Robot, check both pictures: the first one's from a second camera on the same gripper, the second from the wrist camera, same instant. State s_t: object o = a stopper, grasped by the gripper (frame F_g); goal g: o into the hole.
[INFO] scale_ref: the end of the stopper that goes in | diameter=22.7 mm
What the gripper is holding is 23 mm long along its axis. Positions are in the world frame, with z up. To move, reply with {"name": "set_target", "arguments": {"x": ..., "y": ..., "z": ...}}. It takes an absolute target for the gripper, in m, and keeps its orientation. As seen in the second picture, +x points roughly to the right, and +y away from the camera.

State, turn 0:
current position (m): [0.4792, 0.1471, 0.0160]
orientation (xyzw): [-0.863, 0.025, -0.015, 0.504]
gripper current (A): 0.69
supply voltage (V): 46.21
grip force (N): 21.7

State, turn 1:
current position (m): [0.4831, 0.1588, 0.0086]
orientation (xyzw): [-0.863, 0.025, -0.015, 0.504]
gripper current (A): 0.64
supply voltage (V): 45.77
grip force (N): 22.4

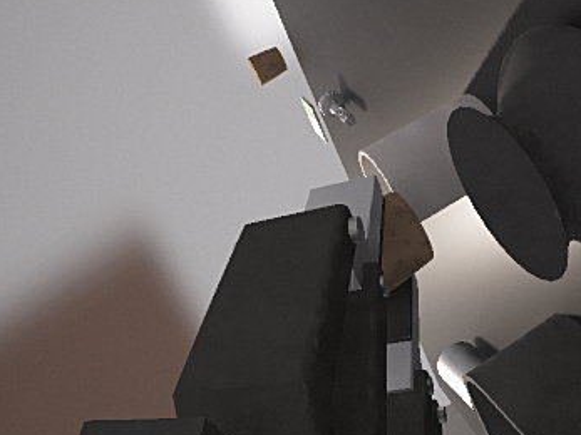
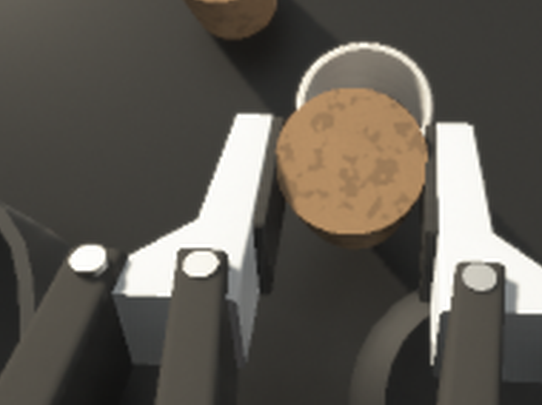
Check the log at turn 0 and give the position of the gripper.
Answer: [0.4792, 0.1471, 0.0160]
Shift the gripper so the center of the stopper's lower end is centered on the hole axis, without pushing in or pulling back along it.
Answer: {"name": "set_target", "arguments": {"x": 0.4851, "y": 0.1763, "z": 0.0086}}
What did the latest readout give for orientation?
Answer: [-0.863, 0.025, -0.015, 0.504]
